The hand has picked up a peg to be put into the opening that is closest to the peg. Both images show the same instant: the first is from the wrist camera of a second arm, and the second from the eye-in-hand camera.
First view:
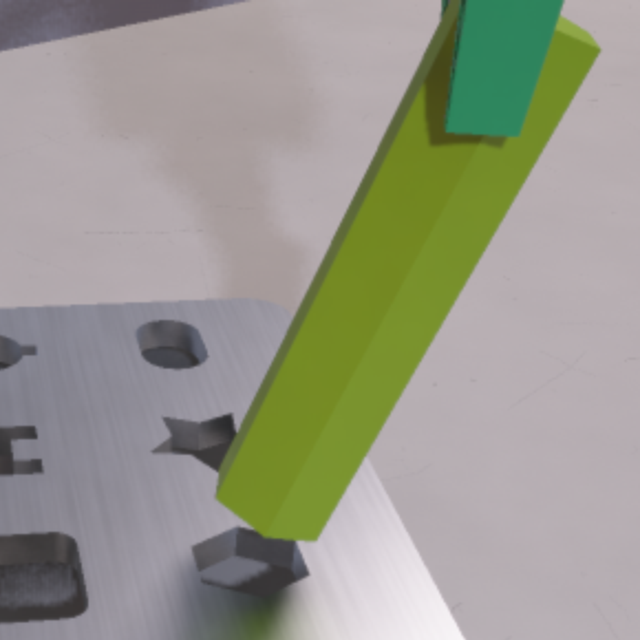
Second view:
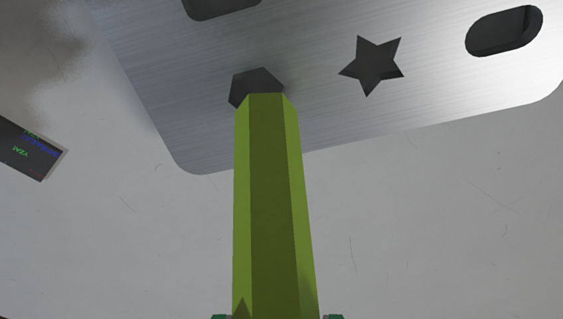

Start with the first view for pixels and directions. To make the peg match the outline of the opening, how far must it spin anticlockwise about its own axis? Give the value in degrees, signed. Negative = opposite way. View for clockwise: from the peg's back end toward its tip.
15
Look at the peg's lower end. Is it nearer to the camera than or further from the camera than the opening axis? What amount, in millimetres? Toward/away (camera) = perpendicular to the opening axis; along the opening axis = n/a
Further, 4 mm
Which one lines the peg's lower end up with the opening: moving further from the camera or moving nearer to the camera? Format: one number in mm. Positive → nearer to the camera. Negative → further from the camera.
4
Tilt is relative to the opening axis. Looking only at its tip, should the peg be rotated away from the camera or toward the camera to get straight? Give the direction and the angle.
Away from the camera, 3°
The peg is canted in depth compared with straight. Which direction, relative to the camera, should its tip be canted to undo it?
Away from the camera
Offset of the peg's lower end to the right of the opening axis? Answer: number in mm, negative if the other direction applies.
2
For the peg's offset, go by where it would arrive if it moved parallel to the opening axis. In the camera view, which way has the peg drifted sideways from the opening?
To the right
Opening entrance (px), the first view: x=249, y=560
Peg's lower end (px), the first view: x=267, y=505
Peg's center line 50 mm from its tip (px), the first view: x=419, y=221
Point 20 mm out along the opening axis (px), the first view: x=259, y=456
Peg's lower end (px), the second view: x=265, y=111
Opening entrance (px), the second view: x=256, y=94
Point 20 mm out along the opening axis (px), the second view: x=253, y=123
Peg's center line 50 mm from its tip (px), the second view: x=272, y=257
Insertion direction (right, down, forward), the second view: [0.00, -0.59, 0.81]
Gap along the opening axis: 9 mm
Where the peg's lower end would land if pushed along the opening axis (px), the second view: x=266, y=99
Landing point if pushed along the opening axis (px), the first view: x=262, y=550
